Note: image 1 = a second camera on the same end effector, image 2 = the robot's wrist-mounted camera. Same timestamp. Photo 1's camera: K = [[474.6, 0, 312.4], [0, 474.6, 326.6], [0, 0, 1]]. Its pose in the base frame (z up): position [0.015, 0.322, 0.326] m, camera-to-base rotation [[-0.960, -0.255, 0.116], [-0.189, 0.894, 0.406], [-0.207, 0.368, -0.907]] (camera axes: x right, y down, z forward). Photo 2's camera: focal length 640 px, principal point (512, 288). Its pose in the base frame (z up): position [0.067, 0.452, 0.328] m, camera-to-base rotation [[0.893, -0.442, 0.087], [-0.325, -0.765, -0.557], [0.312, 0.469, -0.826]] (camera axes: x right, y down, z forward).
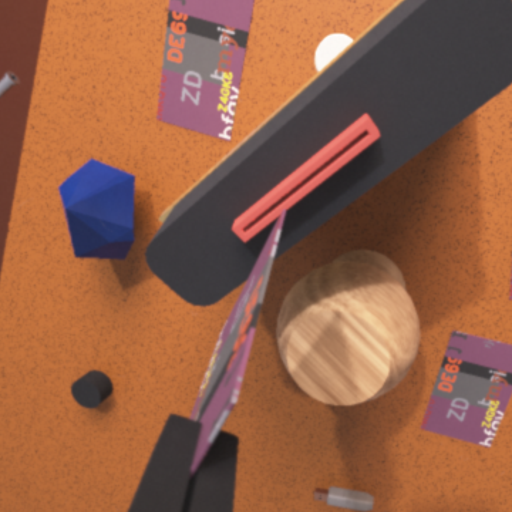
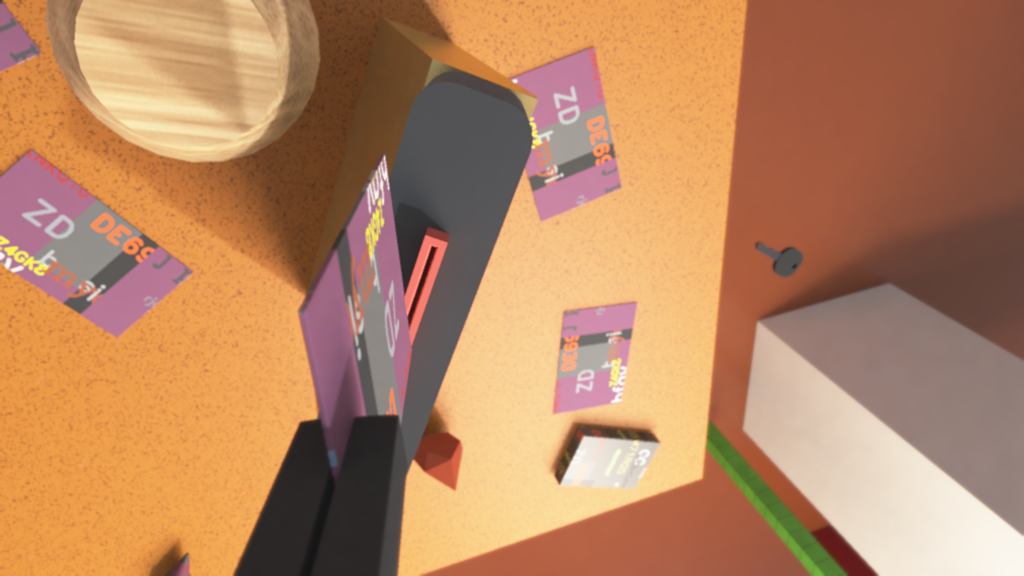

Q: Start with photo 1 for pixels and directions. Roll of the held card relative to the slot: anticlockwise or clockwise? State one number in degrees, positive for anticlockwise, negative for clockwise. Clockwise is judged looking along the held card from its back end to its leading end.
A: 24
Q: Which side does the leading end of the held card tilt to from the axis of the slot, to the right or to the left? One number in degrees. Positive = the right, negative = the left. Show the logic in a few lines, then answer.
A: Leading end at (250, 277)
50 mm back along its center line: (219, 371)
If it were straight, that would be at (225, 377)
The difference has a component of 6.8 px to the left
At about 4.04 px/mm, that's 6.8 / 4.04 = 1.7 mm
Its back end leans asin(1.7 / 50) = 2° that way, so its leading end points to the right
=> 2
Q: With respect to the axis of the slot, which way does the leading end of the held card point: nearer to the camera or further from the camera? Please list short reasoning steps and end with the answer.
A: Leading end at (250, 277)
50 mm back along its center line: (219, 371)
If it were straight, that would be at (225, 377)
The difference has a component of 4.0 px nearer to the camera
At about 2.94 px/mm, that's 4.0 / 2.94 = 1.4 mm
Its back end leans asin(1.4 / 50) = 2° that way, so its leading end points further from the camera
=> further
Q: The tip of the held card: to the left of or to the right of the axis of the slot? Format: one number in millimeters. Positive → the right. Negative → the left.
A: -11.2
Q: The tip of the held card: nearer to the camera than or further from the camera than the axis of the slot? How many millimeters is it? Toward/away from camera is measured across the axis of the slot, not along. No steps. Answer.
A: 27.5 mm further
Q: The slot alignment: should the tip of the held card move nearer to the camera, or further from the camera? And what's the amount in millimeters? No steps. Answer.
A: 27.5 mm nearer
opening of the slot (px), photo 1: (301, 185)
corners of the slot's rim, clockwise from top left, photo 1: (243, 229), (364, 131), (367, 136), (246, 232)
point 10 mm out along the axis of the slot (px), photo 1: (300, 196)
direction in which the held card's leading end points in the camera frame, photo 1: [0.04, -0.56, 0.83]
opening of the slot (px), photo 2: (406, 326)
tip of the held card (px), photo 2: (397, 258)
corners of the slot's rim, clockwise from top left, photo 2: (430, 247), (436, 249), (384, 398), (379, 396)
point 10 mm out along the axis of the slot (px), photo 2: (402, 342)
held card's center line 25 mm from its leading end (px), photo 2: (387, 299)
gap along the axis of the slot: 19.9 mm
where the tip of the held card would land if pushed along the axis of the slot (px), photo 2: (407, 233)
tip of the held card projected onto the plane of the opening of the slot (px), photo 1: (257, 250)
